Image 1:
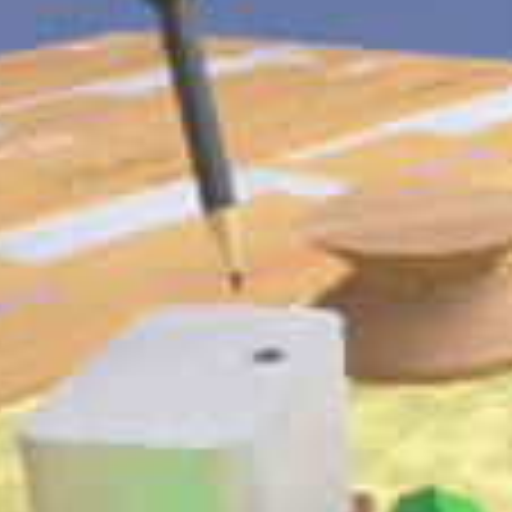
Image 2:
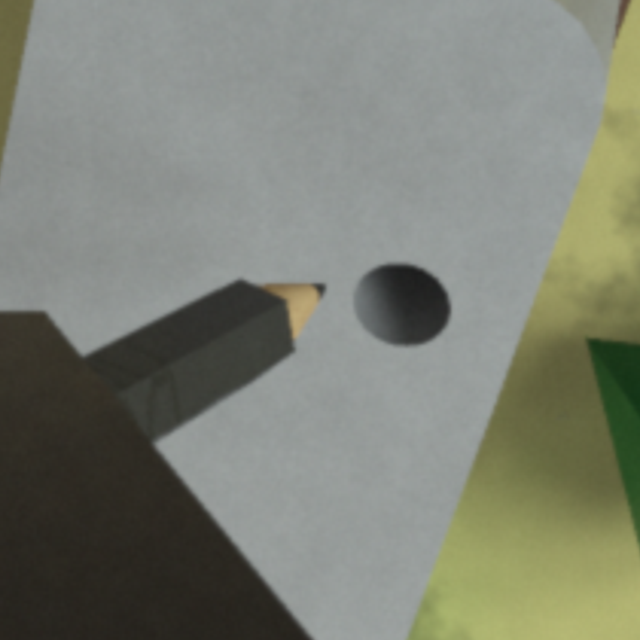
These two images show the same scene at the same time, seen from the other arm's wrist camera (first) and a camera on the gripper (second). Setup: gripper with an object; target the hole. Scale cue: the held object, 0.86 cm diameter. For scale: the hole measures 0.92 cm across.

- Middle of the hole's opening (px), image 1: (266, 356)
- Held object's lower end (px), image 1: (239, 293)
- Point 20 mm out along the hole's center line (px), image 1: (258, 267)
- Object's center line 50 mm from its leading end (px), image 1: (185, 59)
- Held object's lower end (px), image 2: (322, 287)
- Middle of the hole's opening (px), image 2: (401, 305)
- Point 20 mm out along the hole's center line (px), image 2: (368, 414)
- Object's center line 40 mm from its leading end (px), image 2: (139, 390)
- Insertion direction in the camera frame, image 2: [0.37, -0.43, 0.83]
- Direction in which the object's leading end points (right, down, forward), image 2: [0.52, -0.14, 0.84]
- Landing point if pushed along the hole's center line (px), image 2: (345, 227)
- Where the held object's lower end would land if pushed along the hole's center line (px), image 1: (244, 345)
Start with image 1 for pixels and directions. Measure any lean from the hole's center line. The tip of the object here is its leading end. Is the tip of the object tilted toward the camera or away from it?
toward
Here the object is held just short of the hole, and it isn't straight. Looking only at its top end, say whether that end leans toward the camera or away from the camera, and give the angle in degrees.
Away from the camera, 17°
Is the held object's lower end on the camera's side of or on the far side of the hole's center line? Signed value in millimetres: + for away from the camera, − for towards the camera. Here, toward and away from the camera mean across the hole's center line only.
+8
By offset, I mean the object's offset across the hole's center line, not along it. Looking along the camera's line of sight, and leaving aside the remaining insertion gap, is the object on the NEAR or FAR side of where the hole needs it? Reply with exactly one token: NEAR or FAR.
FAR
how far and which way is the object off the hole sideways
5 mm left
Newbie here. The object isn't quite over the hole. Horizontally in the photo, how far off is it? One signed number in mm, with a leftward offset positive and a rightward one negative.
+5 mm
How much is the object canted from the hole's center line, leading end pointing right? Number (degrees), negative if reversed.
+8
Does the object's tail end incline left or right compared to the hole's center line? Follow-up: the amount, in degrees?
Left, 8°
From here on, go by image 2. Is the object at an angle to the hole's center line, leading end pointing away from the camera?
Yes
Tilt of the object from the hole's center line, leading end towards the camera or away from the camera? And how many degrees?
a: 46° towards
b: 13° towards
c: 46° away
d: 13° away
d
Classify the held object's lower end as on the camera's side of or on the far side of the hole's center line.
Camera's side
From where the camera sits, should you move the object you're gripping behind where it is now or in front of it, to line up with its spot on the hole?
Behind
